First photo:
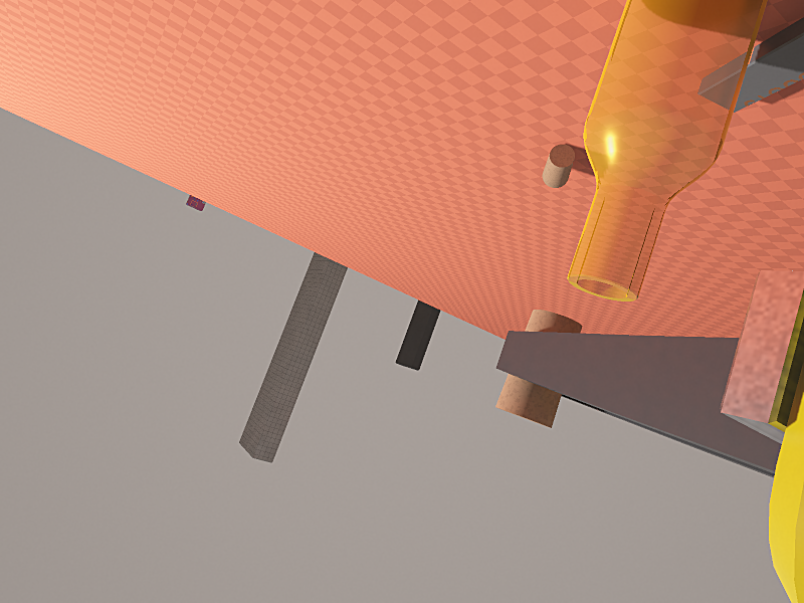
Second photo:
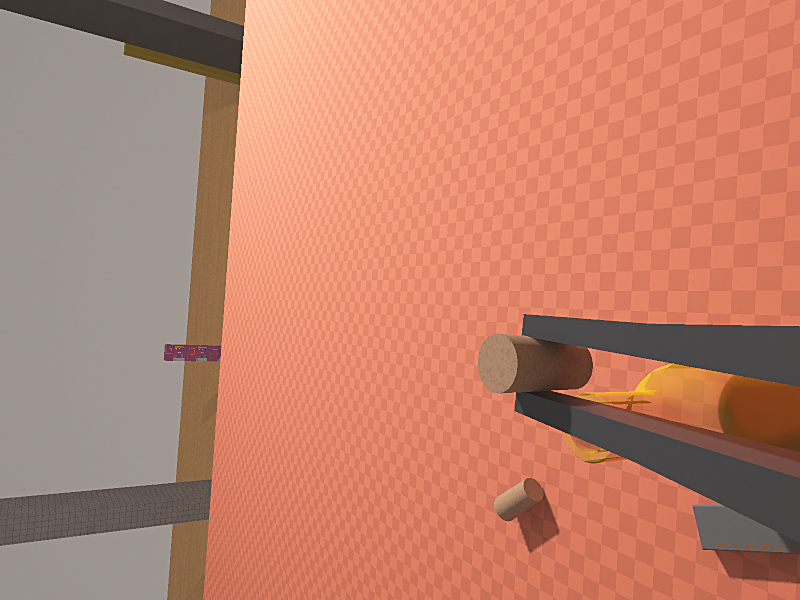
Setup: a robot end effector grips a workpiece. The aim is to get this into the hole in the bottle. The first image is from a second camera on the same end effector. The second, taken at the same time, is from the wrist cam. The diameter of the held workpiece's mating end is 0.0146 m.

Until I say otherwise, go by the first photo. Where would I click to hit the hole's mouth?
(601, 289)
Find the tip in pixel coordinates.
(557, 318)
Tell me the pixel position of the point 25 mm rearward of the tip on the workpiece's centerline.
(527, 405)
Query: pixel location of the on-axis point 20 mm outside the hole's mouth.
(581, 351)
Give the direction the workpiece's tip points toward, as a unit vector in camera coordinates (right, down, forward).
[0.35, -0.93, 0.12]
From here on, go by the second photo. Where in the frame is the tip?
(573, 364)
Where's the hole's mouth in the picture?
(587, 427)
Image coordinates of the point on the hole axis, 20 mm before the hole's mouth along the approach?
(541, 430)
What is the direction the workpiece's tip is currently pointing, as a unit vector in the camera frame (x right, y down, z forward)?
[0.85, 0.07, 0.52]
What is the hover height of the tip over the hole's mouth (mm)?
16.4 mm
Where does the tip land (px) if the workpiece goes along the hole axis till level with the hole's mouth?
(611, 365)
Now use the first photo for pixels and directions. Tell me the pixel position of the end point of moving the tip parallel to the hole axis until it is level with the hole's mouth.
(575, 263)
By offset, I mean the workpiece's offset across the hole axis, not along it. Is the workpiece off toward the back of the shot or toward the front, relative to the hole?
Toward the front
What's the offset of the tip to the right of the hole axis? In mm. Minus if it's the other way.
-9.1
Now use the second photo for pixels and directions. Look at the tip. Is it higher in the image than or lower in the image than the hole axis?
Higher
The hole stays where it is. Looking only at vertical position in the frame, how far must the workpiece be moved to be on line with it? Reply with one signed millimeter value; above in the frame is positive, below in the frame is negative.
-18.4 mm
